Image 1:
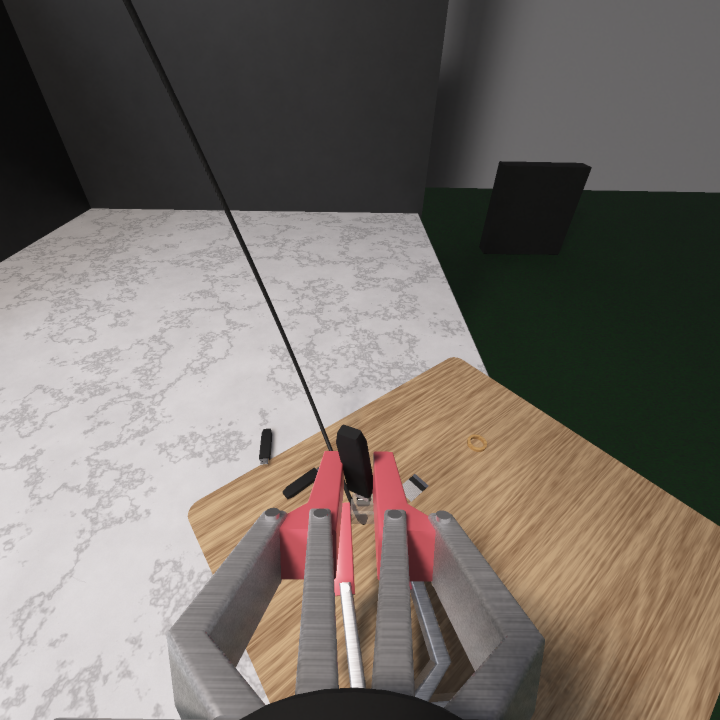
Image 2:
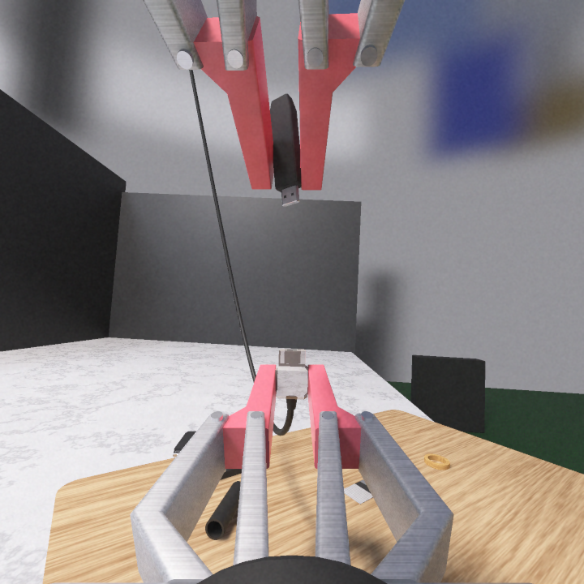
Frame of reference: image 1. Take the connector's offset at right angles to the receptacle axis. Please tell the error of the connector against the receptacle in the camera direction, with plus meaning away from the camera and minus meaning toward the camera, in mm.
-37 mm
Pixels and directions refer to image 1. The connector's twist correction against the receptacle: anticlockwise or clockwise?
The twist correction is anticlockwise.
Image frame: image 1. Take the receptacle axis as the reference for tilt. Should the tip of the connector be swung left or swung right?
It should be swung left.
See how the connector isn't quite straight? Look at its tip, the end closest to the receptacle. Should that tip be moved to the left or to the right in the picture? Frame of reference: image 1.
Left
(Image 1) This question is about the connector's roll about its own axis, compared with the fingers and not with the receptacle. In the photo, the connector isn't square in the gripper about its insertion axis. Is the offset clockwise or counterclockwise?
Clockwise
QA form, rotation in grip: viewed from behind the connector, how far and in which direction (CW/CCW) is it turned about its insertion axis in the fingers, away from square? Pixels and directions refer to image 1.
27° CW
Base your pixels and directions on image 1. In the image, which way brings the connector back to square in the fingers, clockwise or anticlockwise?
anticlockwise
